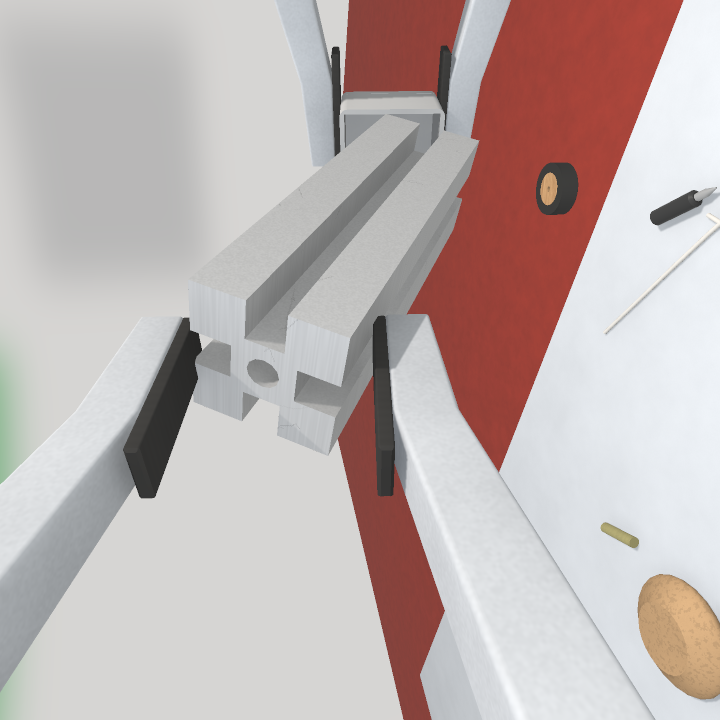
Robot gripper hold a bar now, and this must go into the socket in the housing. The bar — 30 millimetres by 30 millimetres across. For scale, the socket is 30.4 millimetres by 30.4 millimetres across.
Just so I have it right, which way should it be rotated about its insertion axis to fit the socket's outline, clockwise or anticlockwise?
Anticlockwise
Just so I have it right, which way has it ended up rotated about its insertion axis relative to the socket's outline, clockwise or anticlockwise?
Clockwise
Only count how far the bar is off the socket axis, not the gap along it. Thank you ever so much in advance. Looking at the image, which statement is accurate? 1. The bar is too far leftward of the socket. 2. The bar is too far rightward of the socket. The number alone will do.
2
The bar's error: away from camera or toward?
Away from the camera.
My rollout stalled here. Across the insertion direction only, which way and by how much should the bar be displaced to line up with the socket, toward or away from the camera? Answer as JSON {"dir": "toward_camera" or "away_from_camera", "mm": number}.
{"dir": "toward_camera", "mm": 3.4}
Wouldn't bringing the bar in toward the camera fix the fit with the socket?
Yes
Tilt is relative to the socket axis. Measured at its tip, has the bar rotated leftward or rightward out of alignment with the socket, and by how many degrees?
Rightward, 20°
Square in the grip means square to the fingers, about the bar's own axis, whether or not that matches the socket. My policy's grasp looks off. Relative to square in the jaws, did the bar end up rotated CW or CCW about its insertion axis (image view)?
CW
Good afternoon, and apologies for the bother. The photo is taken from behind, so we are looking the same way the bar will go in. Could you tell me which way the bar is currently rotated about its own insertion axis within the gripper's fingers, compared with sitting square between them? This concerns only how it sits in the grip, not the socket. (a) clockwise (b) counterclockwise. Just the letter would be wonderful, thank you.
a
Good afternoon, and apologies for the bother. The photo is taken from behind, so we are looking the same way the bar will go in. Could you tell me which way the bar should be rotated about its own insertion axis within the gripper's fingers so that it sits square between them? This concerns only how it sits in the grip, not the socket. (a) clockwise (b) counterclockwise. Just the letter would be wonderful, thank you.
b
